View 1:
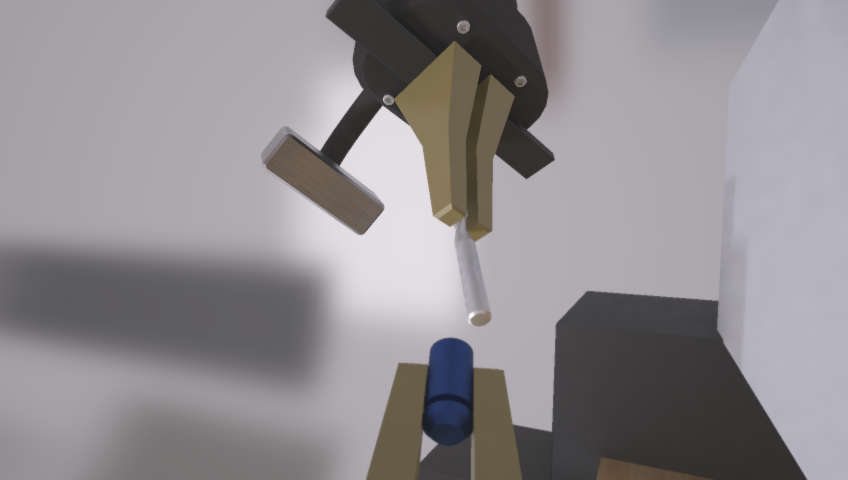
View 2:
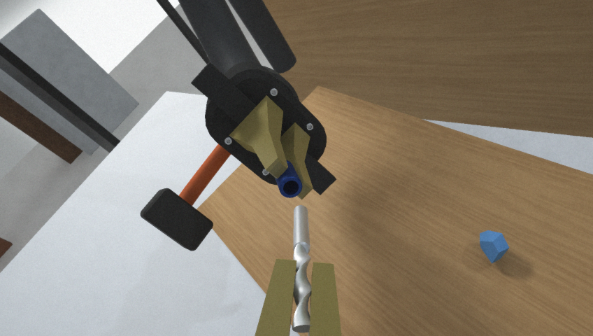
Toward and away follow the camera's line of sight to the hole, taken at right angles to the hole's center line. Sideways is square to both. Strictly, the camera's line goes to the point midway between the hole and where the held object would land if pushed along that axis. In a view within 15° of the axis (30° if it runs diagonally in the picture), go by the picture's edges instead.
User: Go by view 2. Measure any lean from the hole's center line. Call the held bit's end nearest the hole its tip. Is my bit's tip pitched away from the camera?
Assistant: Yes.

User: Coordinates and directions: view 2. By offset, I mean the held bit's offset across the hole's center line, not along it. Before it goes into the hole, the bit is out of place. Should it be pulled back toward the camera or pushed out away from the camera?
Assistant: Pulled back

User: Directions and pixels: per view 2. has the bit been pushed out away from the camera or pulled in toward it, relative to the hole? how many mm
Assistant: pushed out away from the camera, 7.6 mm

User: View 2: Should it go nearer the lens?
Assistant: Yes

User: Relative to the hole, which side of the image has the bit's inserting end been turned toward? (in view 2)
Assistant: Right
